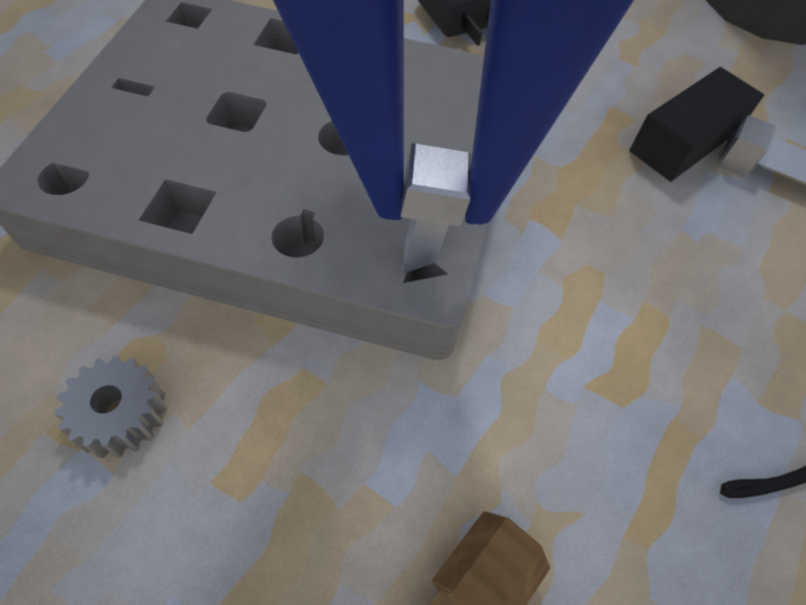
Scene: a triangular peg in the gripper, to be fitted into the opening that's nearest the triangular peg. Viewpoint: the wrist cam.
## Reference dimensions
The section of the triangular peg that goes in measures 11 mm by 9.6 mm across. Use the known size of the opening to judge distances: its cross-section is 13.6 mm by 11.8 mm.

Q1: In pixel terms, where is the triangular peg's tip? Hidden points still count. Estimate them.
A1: (414, 259)
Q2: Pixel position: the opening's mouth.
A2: (422, 267)
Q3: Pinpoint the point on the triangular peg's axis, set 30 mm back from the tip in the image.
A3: (434, 191)
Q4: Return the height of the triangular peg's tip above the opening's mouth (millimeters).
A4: 0.8 mm
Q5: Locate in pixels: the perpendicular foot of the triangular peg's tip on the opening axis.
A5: (422, 266)
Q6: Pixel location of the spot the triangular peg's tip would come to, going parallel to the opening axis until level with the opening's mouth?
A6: (414, 260)
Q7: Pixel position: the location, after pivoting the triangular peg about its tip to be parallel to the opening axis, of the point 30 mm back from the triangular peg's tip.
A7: (422, 189)
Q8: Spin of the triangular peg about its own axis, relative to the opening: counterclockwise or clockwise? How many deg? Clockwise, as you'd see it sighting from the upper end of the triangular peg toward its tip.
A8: counterclockwise, 11 deg
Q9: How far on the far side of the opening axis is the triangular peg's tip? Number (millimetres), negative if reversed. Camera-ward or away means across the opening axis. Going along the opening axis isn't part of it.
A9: +2.0
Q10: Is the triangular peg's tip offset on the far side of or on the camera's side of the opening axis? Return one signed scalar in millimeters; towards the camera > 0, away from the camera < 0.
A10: -2.0
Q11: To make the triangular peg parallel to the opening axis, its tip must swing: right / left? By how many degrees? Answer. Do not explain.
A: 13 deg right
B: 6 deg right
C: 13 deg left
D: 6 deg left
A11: B
